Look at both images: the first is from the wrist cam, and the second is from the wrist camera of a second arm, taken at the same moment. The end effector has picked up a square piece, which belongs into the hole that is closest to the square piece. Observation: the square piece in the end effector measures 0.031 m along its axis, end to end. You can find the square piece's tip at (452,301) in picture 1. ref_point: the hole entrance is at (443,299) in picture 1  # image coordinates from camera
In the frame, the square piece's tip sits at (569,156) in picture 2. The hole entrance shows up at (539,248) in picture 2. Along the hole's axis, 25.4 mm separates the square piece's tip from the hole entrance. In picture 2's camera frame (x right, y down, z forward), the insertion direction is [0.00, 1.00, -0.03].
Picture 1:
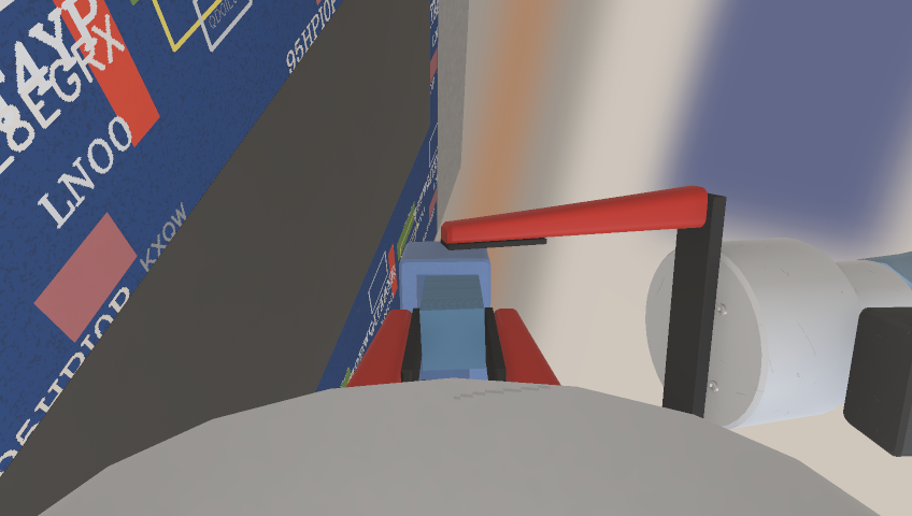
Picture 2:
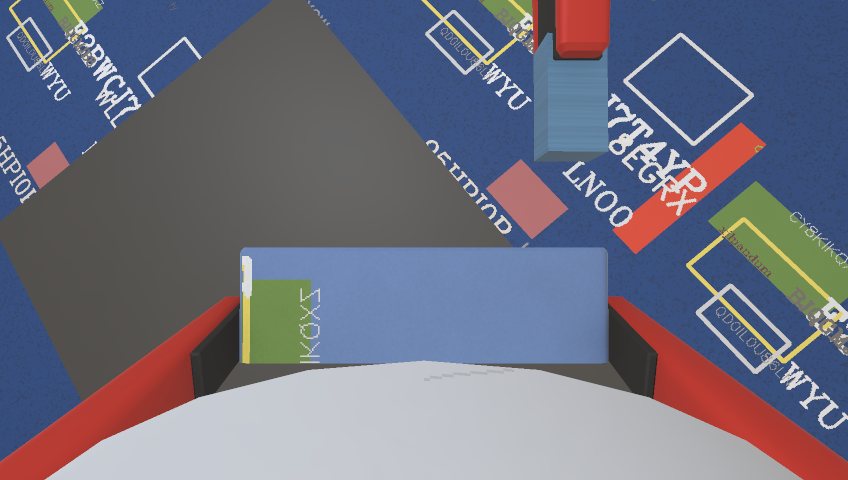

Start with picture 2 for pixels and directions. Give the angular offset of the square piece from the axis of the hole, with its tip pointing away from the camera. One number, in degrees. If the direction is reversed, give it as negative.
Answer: 0.0
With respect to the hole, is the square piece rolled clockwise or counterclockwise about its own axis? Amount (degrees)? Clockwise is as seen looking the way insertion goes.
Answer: counterclockwise, 1.8°
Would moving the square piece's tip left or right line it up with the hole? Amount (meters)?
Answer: left, 0.008 m
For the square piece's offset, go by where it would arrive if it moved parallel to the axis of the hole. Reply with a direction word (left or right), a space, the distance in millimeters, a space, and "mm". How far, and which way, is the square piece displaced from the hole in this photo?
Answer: right 8 mm
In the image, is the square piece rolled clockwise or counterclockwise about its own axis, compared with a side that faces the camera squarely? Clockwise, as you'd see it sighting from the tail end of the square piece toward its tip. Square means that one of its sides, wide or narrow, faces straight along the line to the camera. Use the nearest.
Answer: counterclockwise
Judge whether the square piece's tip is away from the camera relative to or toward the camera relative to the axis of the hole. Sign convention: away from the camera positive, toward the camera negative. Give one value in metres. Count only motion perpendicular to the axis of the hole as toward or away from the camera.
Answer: -0.001
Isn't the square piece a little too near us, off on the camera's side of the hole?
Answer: Yes
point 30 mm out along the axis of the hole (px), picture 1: (441,330)
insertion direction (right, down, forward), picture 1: [-0.01, -0.24, 0.97]
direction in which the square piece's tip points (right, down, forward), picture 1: [-0.01, -0.24, 0.97]
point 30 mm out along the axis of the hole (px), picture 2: (538,142)
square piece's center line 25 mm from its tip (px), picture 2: (568,67)
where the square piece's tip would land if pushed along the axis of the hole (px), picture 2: (570,248)
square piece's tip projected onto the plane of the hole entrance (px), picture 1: (452,278)
